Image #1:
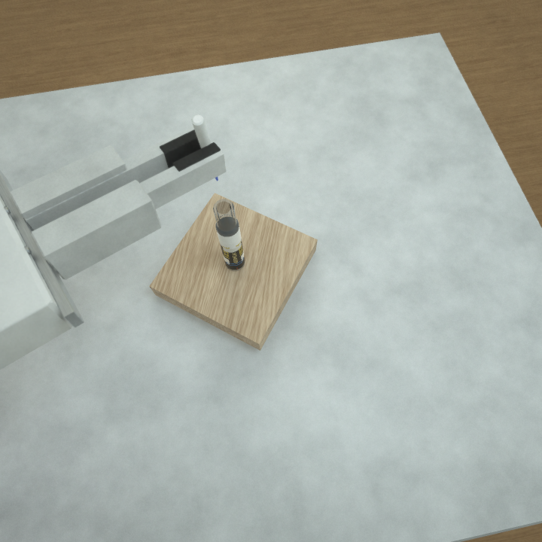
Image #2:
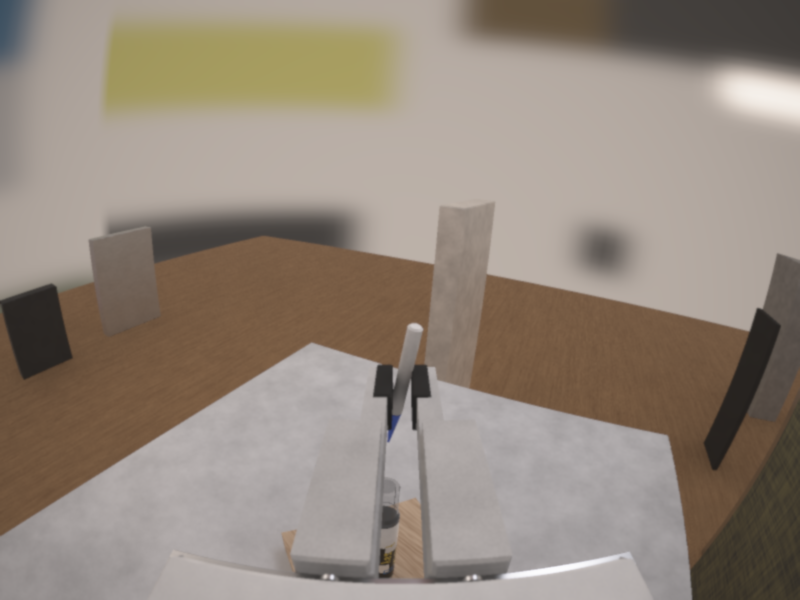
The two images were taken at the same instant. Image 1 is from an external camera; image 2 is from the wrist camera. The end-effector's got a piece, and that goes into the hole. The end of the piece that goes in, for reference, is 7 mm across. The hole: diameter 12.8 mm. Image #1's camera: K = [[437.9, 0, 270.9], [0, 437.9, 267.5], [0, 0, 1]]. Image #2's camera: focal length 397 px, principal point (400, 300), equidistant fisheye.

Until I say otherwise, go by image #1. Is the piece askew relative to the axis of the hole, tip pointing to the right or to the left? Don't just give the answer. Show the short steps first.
Tip at (217, 180)
50 mm back along its center line: (205, 145)
If it were straight, that would be at (207, 135)
The difference has a component of 3.9 px to the left
At about 1.51 px/mm, that's 3.9 / 1.51 = 2.6 mm
Its top leans asin(2.6 / 50) = 3° that way, so its tip points to the right
Final answer: right

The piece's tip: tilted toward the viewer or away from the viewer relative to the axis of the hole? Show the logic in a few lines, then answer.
If it were straight, the piece would be seen about 37° from end-on
It's seen about 28° from end-on
Its top leans 37 - 28 = 9° toward the viewer, so its tip points away from the viewer
Final answer: away

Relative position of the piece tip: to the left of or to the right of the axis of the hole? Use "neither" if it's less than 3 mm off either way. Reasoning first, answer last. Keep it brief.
Tip at (217, 180), hole at (223, 207)
Gap along the axis ≈ 38.6 mm
Pushed straight in, it lands at (223, 207)
Its miss has a component of 0.4 px to the left
Scale that way ≈ 1.18 px/mm
Offset = 0.4 / 1.18 = 0.3 mm
Final answer: neither

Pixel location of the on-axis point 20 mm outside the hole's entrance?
(220, 194)

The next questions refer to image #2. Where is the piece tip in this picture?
(388, 441)

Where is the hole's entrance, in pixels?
(386, 486)

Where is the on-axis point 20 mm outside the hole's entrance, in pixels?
(387, 464)

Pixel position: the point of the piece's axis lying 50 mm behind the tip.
(404, 374)

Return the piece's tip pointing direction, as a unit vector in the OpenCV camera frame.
[-0.18, 0.88, 0.43]

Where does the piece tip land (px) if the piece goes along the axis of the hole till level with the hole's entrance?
(385, 486)

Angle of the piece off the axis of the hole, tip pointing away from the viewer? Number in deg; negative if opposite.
6

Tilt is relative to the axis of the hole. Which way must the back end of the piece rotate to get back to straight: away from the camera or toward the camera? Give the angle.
Away from the camera, 6°
